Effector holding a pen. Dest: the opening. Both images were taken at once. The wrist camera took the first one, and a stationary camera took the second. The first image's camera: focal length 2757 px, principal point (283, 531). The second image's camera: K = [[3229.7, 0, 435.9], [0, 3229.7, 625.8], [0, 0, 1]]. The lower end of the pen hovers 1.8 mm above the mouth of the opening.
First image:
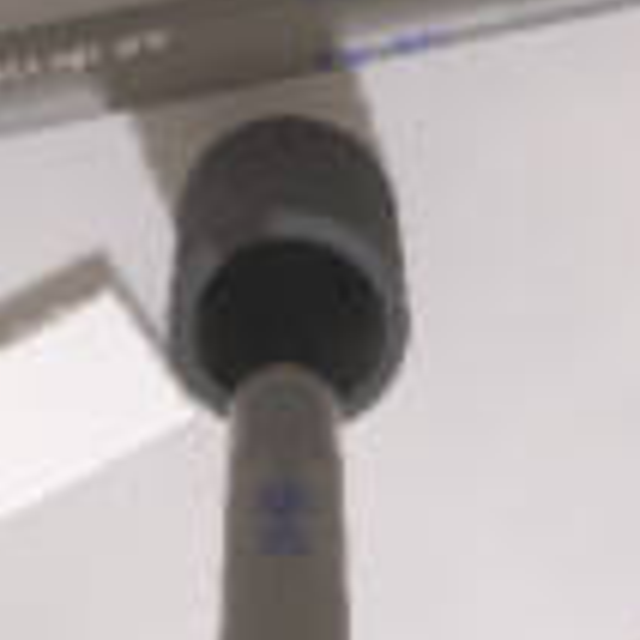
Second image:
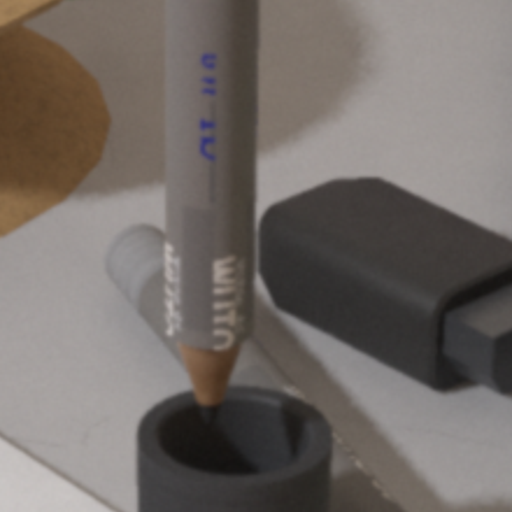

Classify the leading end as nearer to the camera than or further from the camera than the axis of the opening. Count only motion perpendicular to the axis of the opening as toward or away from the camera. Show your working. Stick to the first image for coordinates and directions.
The first image: leading end at (284, 363), opening at (288, 327)
The second image: leading end at (209, 421), opening at (234, 433)
Let g be the gap along the axis, d the offset away from the first image's camera, and s the offset to the right in the first image
s ≈ -0.4 mm
In the first image it looks 3.5 mm out along the axis: 0.39 g + 0.92 d = 3.5
In the second image it looks 1.4 mm out along the axis: 0.86 g - 0.1 d - 0.5 s = 1.4
Solving: g = 1.8 mm, d = 3.1 mm
Answer: further

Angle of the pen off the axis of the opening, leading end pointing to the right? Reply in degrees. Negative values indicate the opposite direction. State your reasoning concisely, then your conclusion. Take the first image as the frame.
Leading end at (284, 363)
30 mm back along its center line: (284, 502)
If it were straight, that would be at (284, 501)
The difference has a component of 0.2 px to the left
At about 11.54 px/mm, that's 0.2 / 11.54 = 0.0 mm
Its tail end leans asin(0.0 / 30) = 0° that way
Answer: 0

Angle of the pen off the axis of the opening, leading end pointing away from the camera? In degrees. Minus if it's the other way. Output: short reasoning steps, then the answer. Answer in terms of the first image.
If it were straight, the pen would be seen about 23° from end-on
It's seen about 24° from end-on
Its tail end leans 24 - 23 = 1° further from the camera, so its leading end points nearer to the camera
Answer: -1
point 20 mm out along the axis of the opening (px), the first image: (288, 413)
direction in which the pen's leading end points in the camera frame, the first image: [0.00, -0.46, 0.89]
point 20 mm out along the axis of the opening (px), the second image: (237, 285)
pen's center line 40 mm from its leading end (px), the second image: (211, 114)
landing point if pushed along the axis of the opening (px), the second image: (209, 434)
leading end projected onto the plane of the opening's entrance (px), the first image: (284, 356)

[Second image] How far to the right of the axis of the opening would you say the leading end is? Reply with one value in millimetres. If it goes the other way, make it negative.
-3.0
